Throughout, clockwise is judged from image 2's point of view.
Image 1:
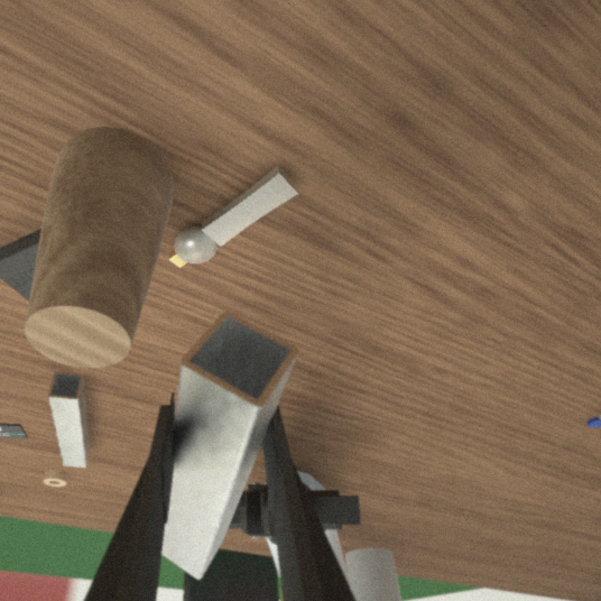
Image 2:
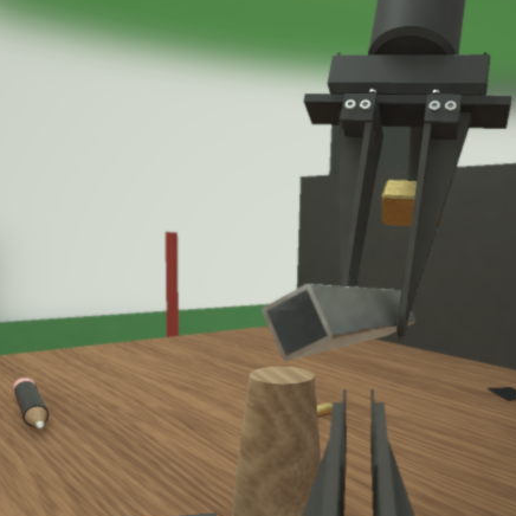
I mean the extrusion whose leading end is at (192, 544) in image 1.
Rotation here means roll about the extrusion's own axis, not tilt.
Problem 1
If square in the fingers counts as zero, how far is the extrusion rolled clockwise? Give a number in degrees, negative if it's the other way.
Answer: -31
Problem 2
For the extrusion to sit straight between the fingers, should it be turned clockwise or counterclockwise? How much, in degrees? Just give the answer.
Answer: 31 degrees clockwise
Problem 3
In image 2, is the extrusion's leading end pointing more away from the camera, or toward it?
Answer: toward
